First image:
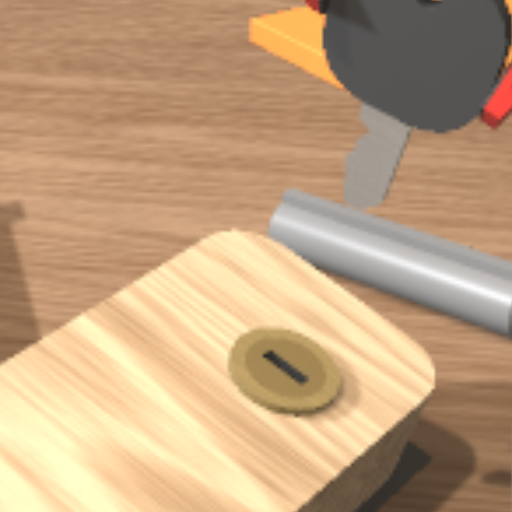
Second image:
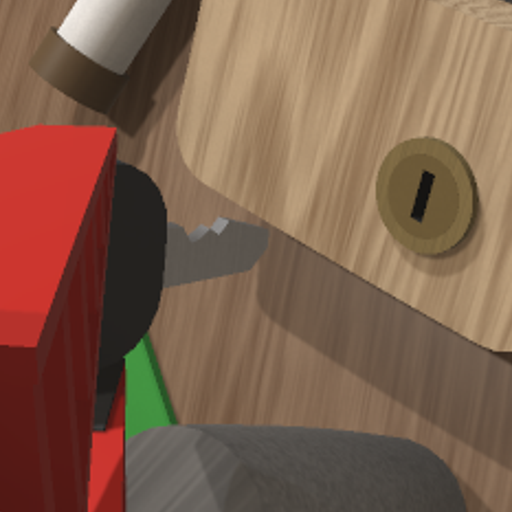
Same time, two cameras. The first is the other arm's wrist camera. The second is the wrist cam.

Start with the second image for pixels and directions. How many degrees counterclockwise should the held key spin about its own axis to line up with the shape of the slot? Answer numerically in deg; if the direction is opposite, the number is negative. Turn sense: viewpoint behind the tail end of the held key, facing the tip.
-10
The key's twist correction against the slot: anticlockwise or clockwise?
The twist correction is clockwise.
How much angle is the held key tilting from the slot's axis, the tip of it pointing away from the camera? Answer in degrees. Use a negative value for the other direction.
-2
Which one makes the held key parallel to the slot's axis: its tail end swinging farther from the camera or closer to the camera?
Closer
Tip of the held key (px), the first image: (354, 203)
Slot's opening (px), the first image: (285, 367)
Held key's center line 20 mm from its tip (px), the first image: (391, 103)
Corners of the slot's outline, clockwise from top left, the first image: (261, 355), (270, 349), (309, 379), (301, 385)
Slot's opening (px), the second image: (422, 196)
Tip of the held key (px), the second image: (263, 236)
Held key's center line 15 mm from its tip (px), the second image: (181, 251)
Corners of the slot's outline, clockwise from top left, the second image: (423, 169), (435, 175), (421, 223), (410, 217)
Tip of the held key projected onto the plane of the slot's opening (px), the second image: (418, 197)
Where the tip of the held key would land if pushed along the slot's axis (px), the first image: (285, 370)
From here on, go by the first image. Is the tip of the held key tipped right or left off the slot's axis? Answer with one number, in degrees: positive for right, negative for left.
2
